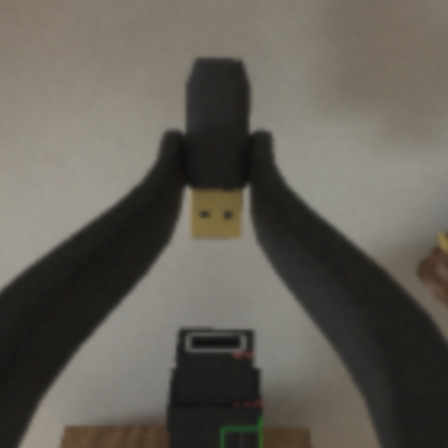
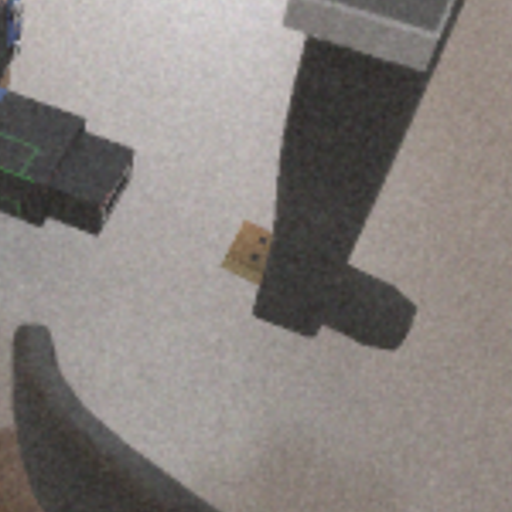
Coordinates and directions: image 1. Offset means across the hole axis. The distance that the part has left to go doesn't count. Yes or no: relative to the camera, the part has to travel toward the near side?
Yes
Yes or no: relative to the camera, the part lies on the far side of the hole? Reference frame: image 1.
Yes
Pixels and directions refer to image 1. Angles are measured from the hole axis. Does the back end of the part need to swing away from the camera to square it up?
No
